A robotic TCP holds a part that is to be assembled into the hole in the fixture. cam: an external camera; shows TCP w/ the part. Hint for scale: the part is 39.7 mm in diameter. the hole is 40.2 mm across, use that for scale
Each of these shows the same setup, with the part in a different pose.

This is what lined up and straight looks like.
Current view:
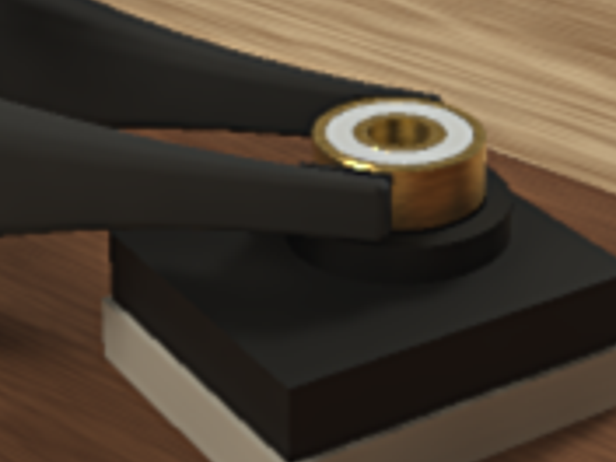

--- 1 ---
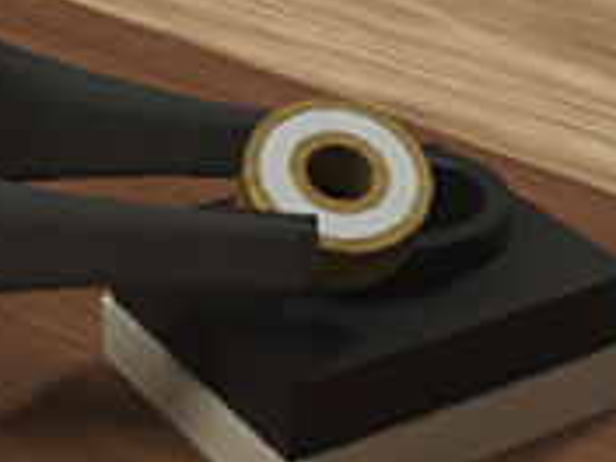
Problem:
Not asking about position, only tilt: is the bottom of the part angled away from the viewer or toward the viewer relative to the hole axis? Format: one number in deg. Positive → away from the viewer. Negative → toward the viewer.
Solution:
+26
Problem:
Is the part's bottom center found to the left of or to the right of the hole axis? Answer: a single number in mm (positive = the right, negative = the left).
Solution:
-16
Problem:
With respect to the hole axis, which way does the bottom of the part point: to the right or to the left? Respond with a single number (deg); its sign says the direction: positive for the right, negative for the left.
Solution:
-12
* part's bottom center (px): (326, 213)
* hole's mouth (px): (398, 193)
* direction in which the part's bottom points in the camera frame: [-0.28, 0.60, 0.75]

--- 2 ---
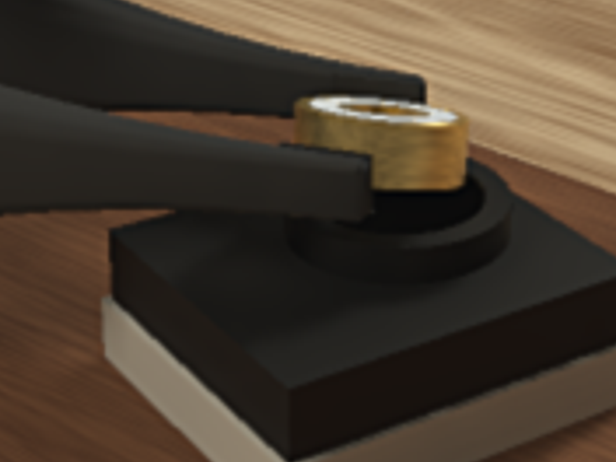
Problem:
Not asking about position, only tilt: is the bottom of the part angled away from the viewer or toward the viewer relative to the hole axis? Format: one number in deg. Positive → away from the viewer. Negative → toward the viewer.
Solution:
-17
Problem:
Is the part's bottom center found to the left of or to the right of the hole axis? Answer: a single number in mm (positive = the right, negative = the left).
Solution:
-5
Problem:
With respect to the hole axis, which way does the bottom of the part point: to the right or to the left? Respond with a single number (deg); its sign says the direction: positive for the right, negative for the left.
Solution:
-4
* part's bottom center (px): (377, 173)
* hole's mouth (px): (398, 193)
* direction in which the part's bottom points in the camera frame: [-0.11, 0.98, 0.14]

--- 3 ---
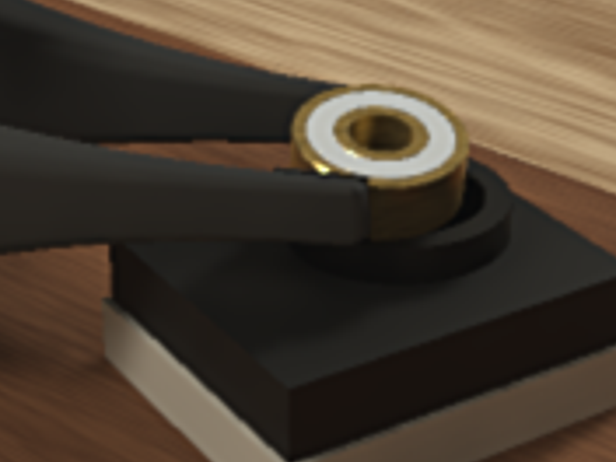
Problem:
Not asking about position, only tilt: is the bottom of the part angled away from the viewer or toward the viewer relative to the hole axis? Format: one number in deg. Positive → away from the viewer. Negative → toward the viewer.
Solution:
+10
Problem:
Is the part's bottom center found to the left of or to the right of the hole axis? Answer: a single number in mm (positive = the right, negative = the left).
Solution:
-5
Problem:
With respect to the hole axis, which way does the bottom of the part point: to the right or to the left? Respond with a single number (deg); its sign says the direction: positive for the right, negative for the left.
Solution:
-4
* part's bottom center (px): (375, 185)
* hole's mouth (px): (398, 193)
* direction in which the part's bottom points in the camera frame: [-0.14, 0.81, 0.57]
